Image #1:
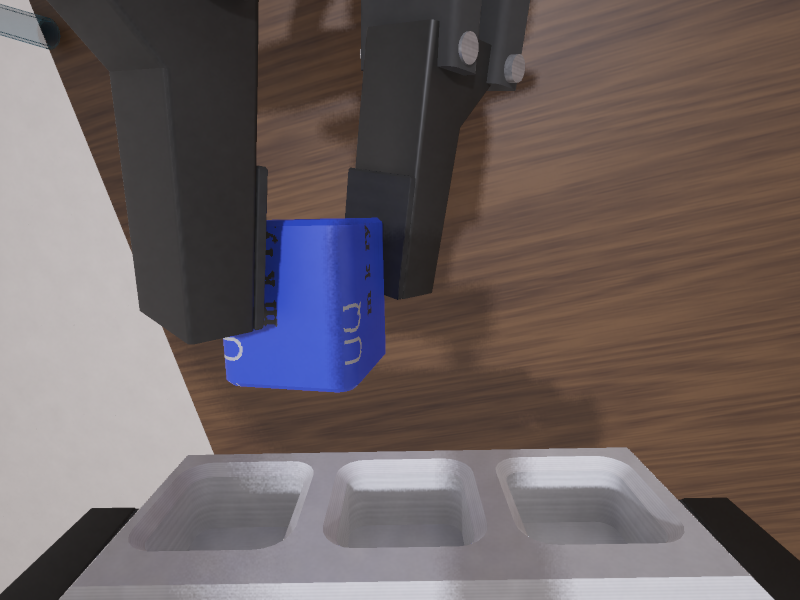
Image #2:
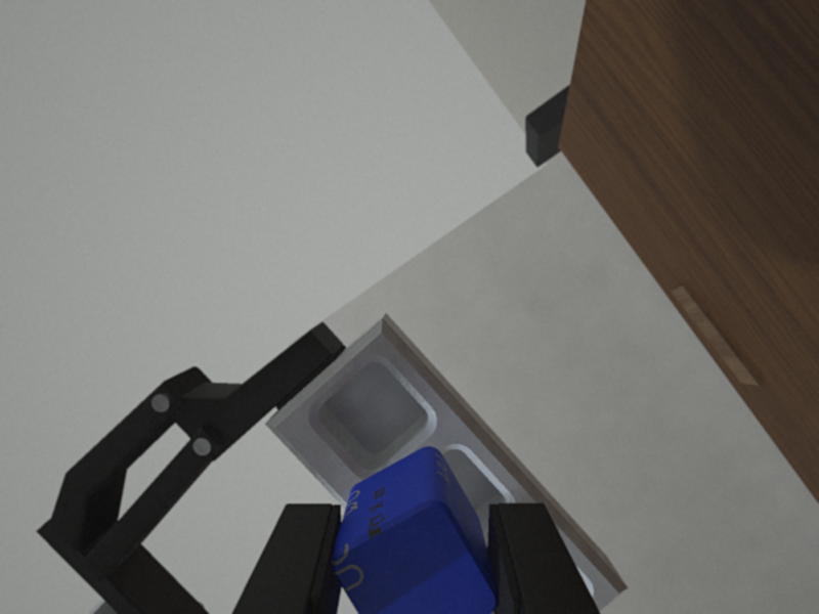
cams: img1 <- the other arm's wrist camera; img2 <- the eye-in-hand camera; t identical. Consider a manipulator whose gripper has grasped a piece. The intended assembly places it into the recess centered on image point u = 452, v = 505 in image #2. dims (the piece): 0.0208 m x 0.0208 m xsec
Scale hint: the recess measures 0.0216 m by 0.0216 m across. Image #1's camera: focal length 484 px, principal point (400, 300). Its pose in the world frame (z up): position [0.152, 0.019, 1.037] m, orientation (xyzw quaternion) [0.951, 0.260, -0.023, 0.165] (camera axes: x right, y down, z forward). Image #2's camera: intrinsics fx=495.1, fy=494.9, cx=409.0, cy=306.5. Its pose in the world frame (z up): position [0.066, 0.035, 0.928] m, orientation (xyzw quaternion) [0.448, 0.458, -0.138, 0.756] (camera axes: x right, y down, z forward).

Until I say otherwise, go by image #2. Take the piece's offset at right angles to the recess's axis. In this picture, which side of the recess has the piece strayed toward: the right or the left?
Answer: It has strayed toward the left.

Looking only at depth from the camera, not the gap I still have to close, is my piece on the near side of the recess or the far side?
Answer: It's on the near side.

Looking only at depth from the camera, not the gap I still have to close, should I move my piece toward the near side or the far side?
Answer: Toward the far side.

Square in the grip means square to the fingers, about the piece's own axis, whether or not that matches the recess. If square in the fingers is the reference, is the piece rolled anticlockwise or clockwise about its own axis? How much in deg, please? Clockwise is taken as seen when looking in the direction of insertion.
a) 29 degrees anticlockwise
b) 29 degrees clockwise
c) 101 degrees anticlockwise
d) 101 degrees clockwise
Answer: a

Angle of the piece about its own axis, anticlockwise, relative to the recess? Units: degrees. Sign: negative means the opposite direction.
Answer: -12
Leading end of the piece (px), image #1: (312, 368)
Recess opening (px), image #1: (404, 496)
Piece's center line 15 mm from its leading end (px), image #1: (307, 277)
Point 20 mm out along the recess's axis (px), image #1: (402, 385)
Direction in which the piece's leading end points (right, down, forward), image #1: [0.02, 0.98, 0.18]
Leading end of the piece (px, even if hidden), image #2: (414, 507)
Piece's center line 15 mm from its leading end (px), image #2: (414, 550)
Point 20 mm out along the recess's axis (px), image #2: (460, 551)
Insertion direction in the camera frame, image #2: [0.01, -0.08, 1.00]
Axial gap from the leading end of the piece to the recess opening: 23.1 mm
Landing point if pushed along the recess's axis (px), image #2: (414, 462)
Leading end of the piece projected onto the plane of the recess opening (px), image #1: (319, 497)
